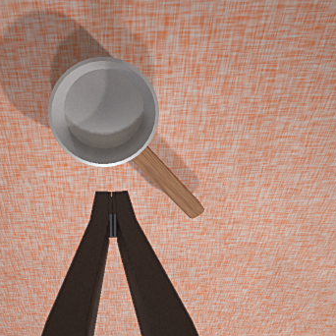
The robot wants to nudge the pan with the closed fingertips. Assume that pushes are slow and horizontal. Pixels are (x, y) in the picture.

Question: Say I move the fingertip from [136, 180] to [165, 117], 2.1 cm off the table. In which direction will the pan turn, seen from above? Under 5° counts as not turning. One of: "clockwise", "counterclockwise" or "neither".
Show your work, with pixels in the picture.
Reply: In the picture, it goes mostly up.
The center of mass is at [111, 121].
The push's line passes right of the center of mass.
Pushing up, right of the center of mass, turns it counterclockwise.
Answer: counterclockwise
